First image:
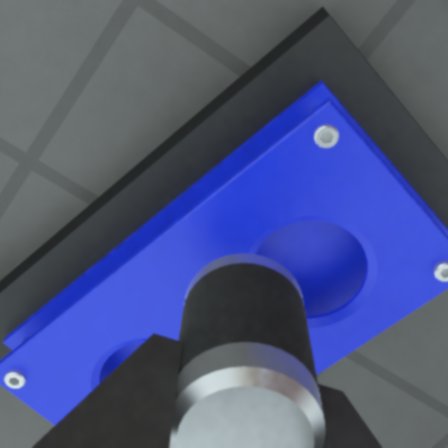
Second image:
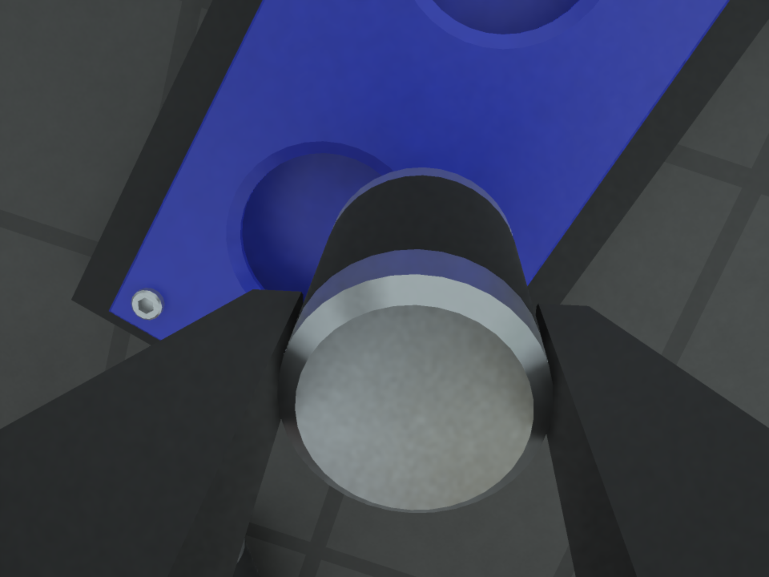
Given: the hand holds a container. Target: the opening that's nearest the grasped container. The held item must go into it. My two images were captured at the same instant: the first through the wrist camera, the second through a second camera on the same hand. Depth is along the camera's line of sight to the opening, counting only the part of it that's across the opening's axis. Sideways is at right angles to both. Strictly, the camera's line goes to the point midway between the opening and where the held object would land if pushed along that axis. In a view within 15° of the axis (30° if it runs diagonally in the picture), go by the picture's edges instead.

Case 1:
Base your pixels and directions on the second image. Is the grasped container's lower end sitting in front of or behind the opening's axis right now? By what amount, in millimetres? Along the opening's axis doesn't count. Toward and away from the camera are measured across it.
In front, 8.4 mm

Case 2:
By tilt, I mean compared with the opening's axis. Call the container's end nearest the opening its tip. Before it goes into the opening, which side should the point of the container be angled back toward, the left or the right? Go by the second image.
It should be angled back toward the right.

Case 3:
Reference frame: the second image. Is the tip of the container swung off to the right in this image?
No.

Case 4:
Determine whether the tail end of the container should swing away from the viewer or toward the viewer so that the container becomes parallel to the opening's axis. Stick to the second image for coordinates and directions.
Toward

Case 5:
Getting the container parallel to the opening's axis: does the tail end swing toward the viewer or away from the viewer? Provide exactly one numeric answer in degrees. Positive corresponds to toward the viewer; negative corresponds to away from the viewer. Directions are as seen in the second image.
3

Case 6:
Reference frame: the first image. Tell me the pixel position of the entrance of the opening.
(310, 274)

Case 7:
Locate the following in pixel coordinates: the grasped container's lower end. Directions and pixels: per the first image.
(243, 301)

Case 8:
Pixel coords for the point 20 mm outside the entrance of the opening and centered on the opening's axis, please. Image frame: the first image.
(320, 327)

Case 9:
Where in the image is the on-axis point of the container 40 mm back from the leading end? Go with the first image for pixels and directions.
(245, 436)

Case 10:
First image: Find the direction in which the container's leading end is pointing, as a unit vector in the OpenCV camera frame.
[0.00, -0.33, 0.94]

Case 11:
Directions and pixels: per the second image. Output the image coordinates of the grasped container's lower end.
(421, 253)

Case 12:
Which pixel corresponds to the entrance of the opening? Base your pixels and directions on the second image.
(324, 242)

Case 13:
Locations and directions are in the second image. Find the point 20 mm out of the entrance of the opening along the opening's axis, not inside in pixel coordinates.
(300, 281)

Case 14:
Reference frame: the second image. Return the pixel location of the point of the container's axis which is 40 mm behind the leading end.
(413, 405)

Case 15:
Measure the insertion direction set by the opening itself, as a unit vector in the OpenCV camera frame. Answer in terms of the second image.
[0.10, -0.32, 0.94]

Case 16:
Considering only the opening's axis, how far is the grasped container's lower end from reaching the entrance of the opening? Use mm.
14.3 mm

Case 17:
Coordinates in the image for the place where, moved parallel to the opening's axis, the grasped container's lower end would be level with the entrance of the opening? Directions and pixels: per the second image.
(425, 228)

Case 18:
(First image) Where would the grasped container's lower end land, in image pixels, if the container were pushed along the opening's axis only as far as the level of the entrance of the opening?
(243, 265)
